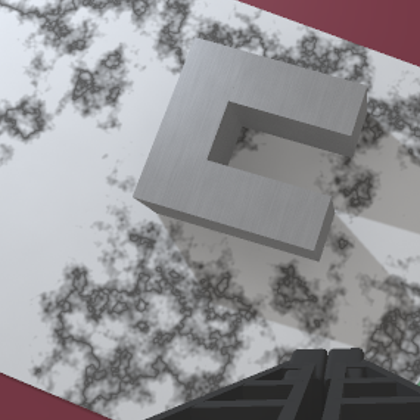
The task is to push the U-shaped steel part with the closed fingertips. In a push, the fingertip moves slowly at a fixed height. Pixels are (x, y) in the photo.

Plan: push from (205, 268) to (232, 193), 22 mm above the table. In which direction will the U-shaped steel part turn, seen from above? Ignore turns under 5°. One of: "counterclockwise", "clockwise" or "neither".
neither
